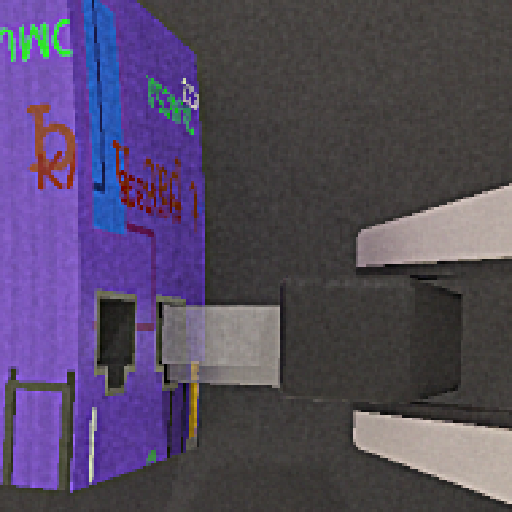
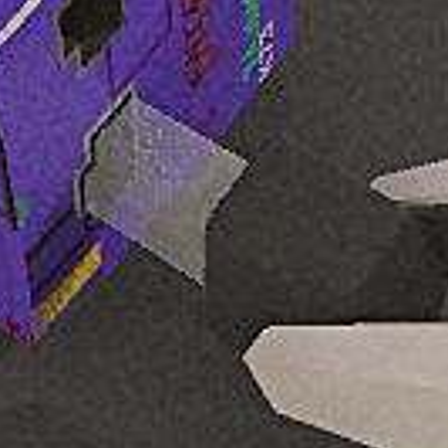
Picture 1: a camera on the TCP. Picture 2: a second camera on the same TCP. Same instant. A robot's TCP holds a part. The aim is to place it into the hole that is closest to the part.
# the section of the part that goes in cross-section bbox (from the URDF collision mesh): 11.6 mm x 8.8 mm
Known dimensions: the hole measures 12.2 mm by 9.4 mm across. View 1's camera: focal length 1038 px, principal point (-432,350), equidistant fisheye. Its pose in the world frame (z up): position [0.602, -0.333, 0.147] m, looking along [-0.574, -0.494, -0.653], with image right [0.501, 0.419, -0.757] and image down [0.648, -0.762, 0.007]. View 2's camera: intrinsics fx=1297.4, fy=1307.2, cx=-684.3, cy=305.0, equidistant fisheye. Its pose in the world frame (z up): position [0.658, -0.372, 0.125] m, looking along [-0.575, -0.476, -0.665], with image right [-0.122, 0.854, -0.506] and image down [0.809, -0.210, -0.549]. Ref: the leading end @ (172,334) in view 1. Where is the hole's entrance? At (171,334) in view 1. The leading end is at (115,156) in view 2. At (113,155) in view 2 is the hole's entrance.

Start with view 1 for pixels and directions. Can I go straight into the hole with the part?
Yes. It's lined up and straight, so push it straight in.
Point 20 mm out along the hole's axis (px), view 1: (329,337)
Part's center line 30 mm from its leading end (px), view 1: (413,340)
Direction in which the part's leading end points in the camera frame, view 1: [-0.66, -0.03, 0.75]
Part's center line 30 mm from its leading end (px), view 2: (365,315)
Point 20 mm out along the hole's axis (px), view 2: (278,255)
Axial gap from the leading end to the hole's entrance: 0 mm
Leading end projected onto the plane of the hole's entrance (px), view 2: (113,155)
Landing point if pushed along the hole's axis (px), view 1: (171,334)
